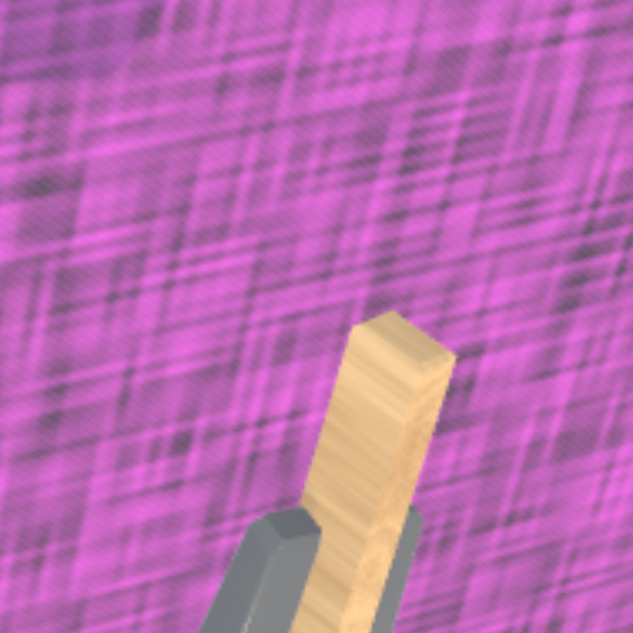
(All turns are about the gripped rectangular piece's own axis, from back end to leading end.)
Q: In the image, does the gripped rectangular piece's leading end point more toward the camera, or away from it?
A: toward
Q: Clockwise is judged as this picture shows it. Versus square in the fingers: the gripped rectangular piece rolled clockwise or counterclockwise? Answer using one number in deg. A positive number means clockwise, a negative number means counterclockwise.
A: -14
